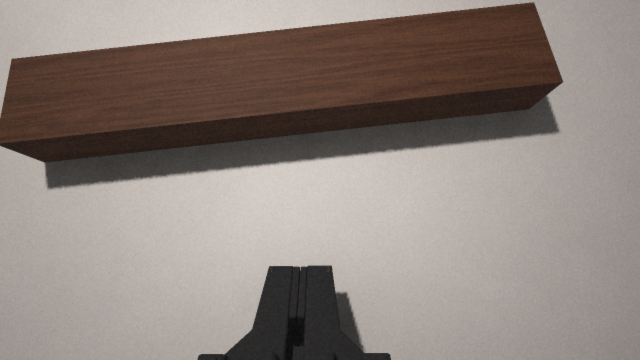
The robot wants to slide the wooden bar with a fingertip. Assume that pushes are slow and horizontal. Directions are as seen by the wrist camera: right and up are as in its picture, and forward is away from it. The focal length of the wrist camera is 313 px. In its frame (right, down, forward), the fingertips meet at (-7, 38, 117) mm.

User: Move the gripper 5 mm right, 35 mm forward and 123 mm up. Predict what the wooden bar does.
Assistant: It slides, and turns counterclockwise by about 25° (seen from above).

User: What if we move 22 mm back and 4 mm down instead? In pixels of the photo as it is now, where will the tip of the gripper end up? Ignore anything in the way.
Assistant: (297, 319)

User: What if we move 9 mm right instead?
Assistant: (326, 282)
